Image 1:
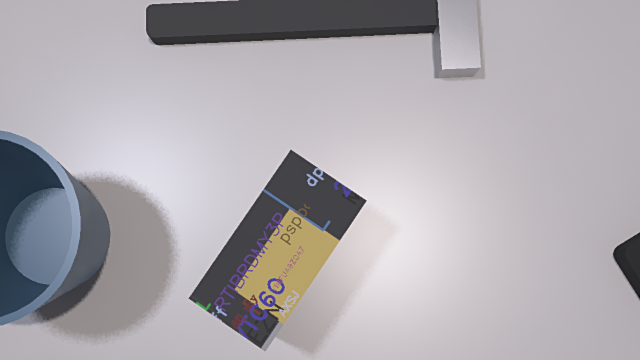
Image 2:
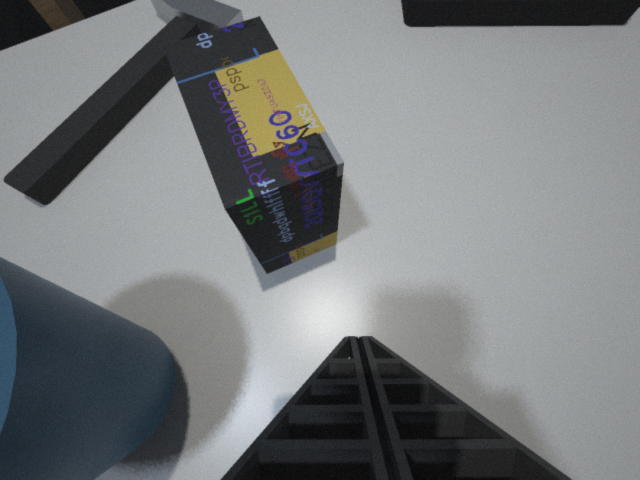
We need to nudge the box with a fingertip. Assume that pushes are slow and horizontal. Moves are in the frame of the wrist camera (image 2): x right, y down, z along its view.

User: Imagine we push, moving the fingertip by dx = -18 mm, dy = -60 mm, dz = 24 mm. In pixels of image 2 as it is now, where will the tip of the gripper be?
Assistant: (303, 165)

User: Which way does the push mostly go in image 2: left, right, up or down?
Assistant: up

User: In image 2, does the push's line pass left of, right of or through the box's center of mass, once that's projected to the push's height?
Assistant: Right of it

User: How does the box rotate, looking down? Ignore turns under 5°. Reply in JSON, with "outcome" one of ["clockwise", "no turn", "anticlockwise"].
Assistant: {"outcome": "anticlockwise"}

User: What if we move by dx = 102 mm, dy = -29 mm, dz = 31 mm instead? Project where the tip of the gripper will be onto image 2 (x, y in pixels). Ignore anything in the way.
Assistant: (603, 247)

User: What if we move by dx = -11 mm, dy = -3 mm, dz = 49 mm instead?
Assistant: (322, 302)
